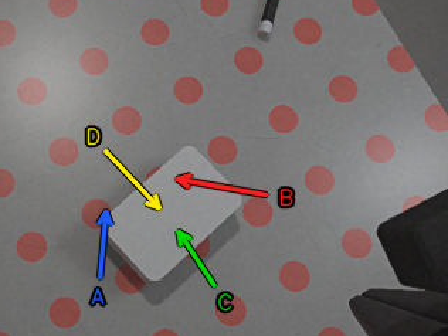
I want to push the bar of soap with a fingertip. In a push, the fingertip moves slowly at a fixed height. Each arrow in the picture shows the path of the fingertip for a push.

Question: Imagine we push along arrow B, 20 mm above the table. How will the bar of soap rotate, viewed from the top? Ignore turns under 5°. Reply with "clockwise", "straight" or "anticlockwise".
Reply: anticlockwise
